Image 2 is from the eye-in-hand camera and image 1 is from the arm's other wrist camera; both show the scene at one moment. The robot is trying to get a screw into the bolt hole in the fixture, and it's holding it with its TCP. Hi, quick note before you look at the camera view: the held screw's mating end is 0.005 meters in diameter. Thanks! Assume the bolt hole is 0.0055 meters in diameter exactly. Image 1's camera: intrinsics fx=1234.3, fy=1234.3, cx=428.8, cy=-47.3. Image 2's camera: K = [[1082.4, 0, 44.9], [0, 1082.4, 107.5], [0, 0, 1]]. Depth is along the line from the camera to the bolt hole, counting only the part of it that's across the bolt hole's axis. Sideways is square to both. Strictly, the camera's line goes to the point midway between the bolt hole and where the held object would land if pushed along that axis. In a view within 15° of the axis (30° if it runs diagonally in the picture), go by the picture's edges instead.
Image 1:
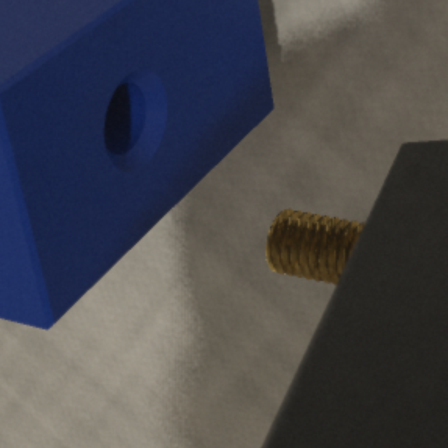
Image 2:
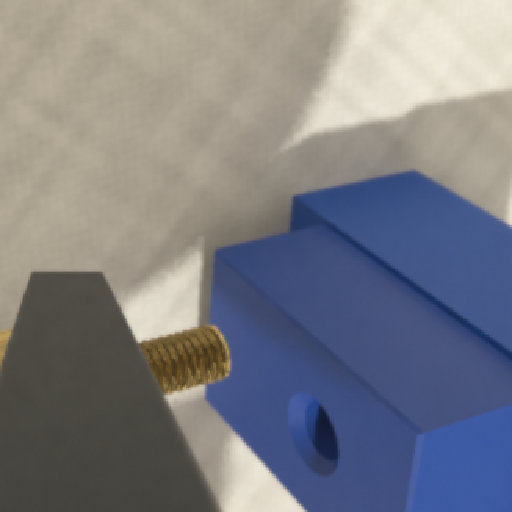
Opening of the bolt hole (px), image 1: [136, 120]
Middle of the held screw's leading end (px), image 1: [280, 240]
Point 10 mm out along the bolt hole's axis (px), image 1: [251, 138]
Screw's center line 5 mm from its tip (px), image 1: [338, 251]
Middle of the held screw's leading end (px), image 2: [216, 351]
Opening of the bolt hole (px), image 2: [312, 434]
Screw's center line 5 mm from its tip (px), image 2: [166, 364]
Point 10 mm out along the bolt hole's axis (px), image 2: [219, 463]
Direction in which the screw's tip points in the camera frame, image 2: [0.92, -0.15, 0.36]
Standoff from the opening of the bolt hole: 9.7 mm
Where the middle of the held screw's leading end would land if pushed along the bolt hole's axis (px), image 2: [308, 326]
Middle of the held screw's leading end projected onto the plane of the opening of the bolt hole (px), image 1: [175, 219]
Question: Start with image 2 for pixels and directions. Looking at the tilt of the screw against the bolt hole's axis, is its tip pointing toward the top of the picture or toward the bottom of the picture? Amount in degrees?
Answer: 0.0 degrees
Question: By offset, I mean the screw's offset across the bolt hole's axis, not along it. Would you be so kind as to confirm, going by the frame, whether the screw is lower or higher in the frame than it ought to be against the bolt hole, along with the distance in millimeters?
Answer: Higher, 9.1 mm
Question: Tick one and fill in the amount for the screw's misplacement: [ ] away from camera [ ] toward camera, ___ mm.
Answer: Toward camera, 5.4 mm
